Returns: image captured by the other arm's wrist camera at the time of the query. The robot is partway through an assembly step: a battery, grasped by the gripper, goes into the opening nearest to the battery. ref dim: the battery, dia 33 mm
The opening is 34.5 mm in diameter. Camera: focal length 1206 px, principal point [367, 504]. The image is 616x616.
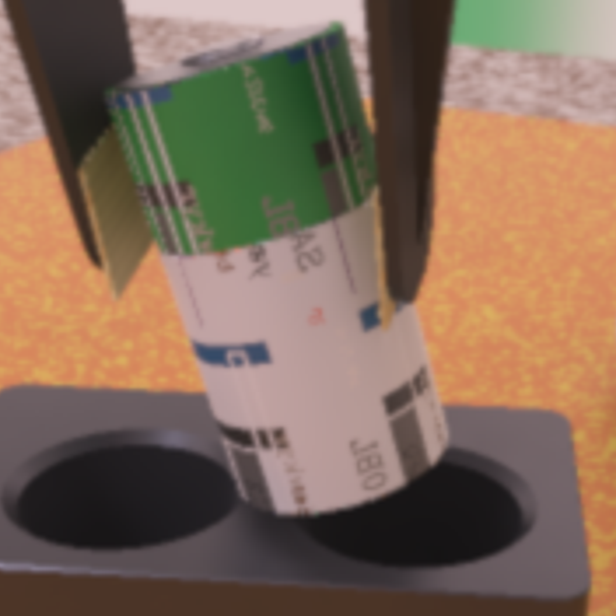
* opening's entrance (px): [412, 499]
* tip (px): [344, 461]
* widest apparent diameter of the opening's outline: 223 px
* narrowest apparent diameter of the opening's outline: 113 px
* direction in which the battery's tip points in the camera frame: [0.25, 0.86, 0.43]
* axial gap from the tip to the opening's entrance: 5.3 mm
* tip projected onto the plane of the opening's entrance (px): [344, 490]
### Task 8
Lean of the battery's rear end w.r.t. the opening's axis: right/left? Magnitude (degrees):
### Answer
left, 16°
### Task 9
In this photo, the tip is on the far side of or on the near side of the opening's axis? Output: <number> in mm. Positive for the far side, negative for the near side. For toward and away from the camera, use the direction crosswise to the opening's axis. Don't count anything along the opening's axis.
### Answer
2.3
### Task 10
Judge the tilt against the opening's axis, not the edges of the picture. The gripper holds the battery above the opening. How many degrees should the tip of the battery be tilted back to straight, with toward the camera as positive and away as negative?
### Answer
-4°
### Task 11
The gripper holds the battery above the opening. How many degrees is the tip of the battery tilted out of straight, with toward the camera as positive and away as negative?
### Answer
+4°
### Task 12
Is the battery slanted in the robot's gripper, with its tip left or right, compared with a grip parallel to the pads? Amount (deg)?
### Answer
right, 16°
